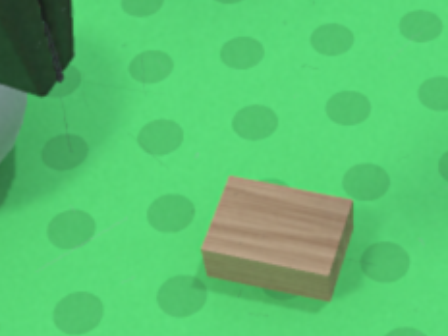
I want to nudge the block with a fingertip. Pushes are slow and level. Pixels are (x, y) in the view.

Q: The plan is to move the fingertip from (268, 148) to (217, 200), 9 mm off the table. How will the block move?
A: It slides, and turns counterclockwise by about 30° (seen from above).
